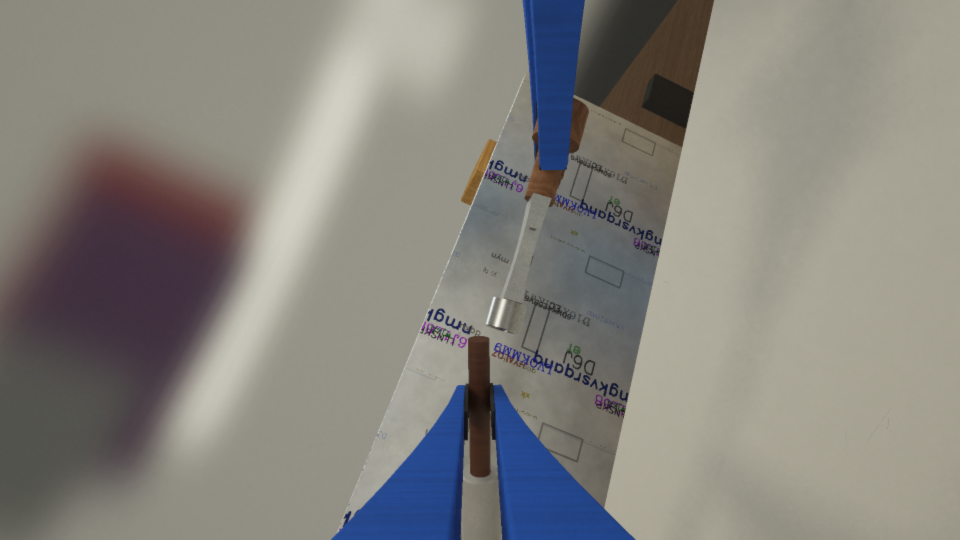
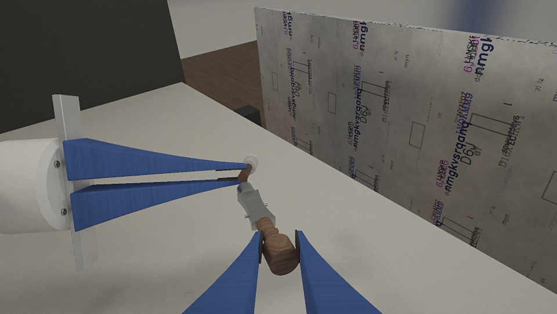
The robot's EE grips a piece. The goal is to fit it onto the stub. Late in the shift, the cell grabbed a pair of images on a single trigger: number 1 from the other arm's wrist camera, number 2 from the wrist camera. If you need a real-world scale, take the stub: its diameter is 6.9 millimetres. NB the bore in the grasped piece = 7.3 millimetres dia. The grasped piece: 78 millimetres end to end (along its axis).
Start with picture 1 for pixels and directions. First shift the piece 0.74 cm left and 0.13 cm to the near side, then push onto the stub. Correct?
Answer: Not yet. Swing the piece's back end 17° left and 20° to the near side, pivoting on its leading end. Then make that move, and guide it straight on.
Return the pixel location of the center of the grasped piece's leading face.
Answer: (501, 330)
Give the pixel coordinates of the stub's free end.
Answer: (478, 339)
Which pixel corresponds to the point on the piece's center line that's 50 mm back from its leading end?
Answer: (543, 183)
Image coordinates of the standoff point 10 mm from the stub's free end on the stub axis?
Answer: (478, 308)
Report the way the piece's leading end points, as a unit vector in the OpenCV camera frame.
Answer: [-0.28, 0.95, -0.14]
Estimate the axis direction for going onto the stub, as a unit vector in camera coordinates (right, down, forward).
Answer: [0.01, 0.98, 0.20]
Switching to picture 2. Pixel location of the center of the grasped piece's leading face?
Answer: (244, 188)
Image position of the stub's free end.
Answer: (242, 177)
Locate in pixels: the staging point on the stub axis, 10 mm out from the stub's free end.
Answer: (241, 180)
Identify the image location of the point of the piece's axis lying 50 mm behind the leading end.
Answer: (267, 230)
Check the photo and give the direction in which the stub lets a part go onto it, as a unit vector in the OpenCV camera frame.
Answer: [0.00, -0.13, 0.99]
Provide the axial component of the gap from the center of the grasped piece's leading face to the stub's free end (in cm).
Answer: 0.25 cm
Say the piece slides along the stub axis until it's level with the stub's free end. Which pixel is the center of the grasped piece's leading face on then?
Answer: (244, 188)
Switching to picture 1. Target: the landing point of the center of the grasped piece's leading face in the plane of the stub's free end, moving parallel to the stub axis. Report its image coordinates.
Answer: (502, 337)
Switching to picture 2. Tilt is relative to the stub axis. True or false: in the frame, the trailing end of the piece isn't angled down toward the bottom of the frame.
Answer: False
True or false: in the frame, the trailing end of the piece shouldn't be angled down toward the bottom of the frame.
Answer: True
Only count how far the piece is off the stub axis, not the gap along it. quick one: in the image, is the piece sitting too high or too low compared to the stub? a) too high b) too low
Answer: b
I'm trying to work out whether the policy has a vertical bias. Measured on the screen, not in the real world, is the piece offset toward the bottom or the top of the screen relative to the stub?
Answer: Bottom
